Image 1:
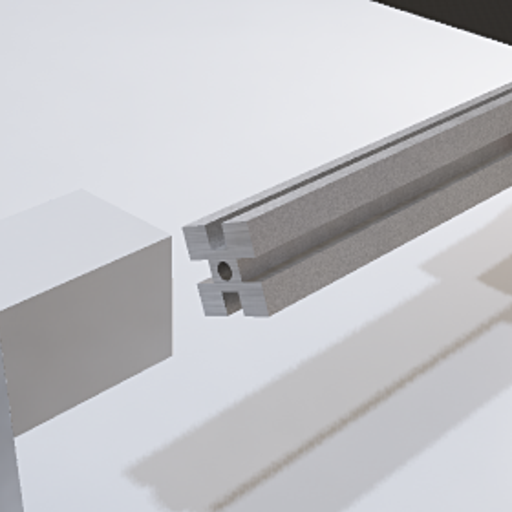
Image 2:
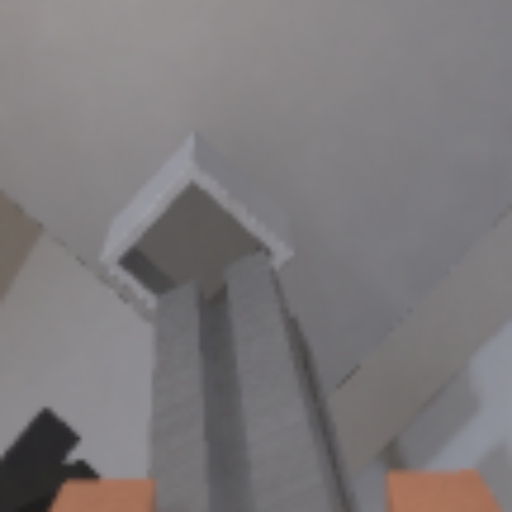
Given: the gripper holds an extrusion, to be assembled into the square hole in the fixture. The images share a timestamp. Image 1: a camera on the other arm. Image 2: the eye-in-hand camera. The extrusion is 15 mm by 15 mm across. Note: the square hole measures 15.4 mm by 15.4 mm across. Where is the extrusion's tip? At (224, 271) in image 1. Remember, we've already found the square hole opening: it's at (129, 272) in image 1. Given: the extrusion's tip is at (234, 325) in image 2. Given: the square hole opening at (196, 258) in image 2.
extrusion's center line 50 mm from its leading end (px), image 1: (412, 180)
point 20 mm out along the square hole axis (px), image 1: (227, 228)
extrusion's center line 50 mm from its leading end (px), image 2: (248, 426)
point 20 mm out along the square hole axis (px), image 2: (194, 287)
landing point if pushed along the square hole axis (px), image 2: (234, 294)
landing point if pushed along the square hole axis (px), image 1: (131, 315)

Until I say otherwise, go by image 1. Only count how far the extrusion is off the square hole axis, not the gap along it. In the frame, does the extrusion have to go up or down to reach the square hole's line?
It has to go up in the frame.

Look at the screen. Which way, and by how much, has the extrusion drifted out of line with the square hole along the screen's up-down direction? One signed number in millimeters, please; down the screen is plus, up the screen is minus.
+5.8 mm

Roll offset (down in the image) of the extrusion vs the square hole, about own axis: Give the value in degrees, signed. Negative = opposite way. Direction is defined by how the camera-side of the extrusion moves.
-23

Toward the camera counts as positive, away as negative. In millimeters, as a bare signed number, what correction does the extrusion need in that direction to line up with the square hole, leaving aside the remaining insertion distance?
4.1

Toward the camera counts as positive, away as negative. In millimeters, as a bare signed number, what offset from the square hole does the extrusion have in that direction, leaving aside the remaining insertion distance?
-4.1

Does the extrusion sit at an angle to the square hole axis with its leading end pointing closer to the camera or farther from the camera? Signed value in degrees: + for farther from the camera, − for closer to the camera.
-1

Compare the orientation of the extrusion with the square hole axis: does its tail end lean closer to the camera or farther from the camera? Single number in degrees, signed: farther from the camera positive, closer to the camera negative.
1

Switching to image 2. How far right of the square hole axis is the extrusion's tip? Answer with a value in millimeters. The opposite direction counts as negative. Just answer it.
5.1

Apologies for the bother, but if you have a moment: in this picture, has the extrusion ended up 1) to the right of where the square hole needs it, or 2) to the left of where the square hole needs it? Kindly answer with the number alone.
1
